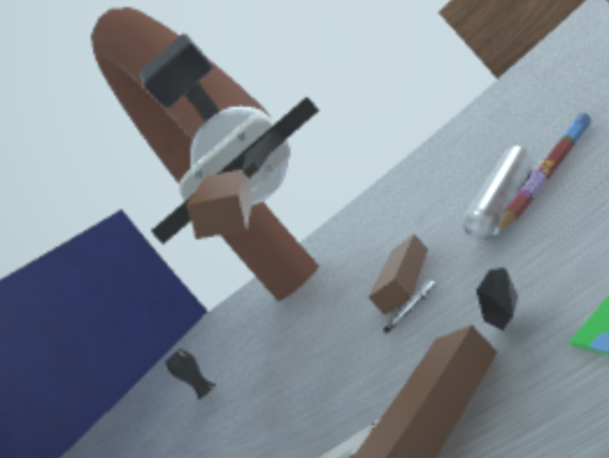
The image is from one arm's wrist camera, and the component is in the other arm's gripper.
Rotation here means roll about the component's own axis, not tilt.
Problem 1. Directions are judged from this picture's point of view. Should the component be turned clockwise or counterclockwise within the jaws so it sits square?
counterclockwise
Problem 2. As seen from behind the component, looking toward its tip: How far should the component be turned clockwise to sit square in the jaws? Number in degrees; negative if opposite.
29
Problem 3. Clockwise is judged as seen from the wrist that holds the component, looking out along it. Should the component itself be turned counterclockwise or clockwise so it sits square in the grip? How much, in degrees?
29° clockwise
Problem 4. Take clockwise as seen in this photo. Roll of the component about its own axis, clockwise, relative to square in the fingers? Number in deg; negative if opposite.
29
